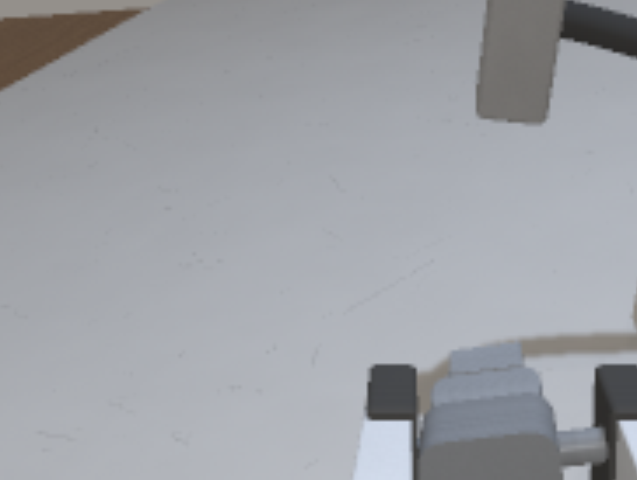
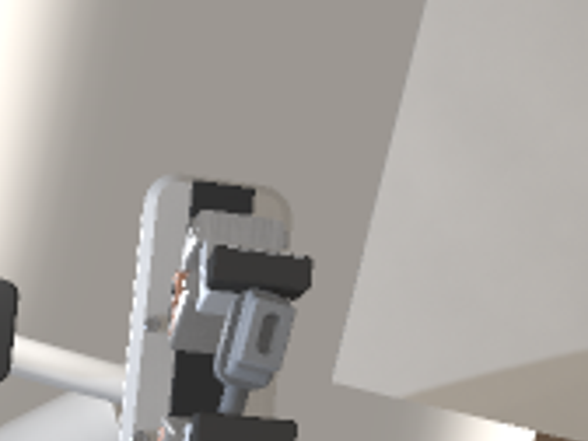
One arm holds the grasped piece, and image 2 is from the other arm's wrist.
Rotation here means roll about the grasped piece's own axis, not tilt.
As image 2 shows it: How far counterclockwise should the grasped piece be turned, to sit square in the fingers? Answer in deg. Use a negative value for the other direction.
+9

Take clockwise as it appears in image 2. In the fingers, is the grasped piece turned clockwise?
Yes

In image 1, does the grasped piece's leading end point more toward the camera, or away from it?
Away

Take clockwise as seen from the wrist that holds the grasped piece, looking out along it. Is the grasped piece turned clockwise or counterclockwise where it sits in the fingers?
Counterclockwise

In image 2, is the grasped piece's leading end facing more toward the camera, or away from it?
Toward
